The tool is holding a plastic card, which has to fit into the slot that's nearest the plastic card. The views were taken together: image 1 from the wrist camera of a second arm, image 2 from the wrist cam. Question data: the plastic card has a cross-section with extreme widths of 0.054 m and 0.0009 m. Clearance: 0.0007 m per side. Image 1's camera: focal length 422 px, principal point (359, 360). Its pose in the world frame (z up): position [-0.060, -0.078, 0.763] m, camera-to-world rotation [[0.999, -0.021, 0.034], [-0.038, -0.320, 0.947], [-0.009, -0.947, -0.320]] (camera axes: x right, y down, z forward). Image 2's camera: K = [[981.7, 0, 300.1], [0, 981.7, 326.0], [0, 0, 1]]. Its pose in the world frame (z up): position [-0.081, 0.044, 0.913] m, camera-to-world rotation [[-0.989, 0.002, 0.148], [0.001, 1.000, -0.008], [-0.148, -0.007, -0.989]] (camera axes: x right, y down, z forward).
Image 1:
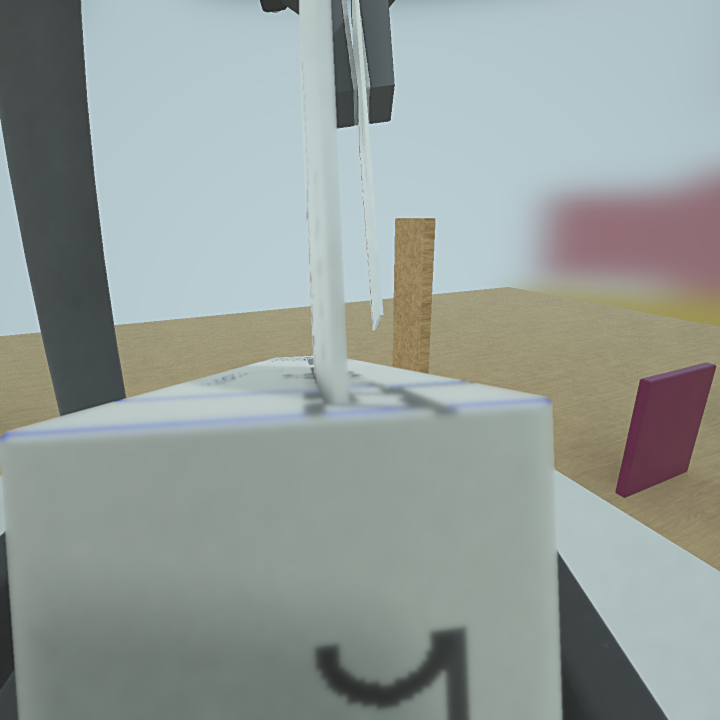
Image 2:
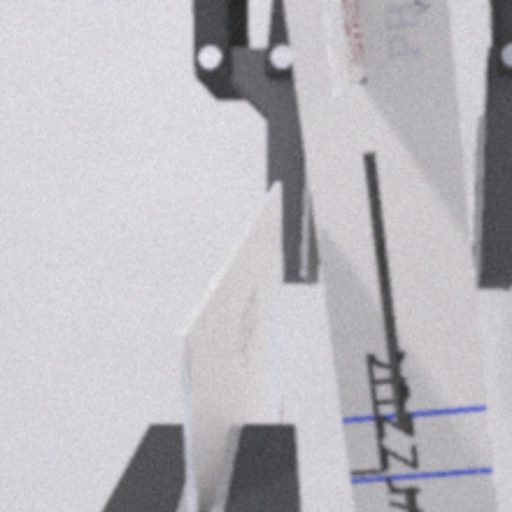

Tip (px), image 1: (376, 324)
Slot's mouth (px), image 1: (311, 361)
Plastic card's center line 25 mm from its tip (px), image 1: (370, 239)
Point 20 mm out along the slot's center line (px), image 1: (308, 291)
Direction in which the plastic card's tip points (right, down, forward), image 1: [0.08, 1.00, 0.01]
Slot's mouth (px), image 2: (386, 296)
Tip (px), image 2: (281, 326)
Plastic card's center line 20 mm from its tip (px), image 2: (268, 362)
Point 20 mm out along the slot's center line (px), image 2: (382, 326)
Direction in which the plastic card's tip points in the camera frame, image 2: [0.08, -0.31, 0.95]
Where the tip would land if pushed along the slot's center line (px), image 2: (287, 311)
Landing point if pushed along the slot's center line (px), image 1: (378, 358)

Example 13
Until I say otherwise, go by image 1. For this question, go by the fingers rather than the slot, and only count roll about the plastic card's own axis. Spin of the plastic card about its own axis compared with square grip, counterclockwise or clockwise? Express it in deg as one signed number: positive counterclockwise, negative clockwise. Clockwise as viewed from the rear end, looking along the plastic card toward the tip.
0.0

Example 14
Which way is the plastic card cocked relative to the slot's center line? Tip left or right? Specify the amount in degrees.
Right, 1.9 deg

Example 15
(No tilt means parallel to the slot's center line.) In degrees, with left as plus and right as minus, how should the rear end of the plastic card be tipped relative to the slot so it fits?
-1.9°

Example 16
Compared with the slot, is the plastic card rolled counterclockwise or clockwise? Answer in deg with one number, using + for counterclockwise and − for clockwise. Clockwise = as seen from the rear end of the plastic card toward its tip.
-7.6

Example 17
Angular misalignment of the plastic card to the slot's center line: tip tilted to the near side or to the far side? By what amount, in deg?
Near side, 1.3 deg

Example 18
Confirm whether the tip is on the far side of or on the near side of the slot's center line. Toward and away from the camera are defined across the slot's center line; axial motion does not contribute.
Far side

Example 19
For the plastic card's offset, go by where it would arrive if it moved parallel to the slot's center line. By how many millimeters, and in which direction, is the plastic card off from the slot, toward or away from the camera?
3 mm away from the camera

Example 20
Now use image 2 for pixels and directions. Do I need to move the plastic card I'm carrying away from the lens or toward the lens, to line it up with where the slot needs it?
I need to move it toward the lens.
